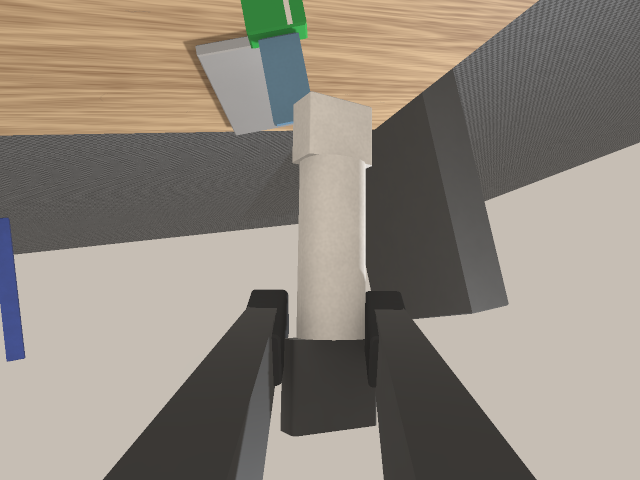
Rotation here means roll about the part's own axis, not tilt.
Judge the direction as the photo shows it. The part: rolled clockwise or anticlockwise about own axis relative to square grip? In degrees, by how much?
Clockwise, 32 deg
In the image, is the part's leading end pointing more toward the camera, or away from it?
Away
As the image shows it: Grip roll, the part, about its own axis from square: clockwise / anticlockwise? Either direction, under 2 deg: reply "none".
Clockwise
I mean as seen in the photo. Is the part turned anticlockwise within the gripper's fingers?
No
